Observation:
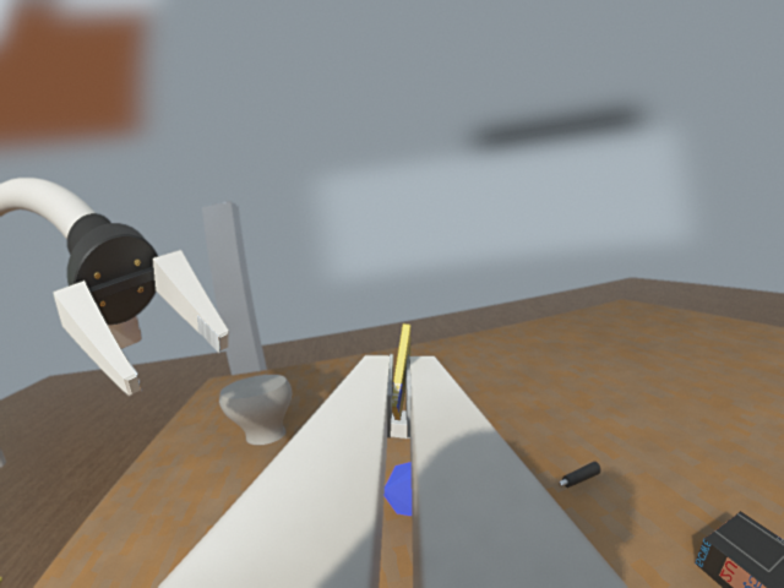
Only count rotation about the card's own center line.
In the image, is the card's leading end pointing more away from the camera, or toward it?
Away
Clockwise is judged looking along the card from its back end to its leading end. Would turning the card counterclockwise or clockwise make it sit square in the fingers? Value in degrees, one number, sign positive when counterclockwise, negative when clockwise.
8
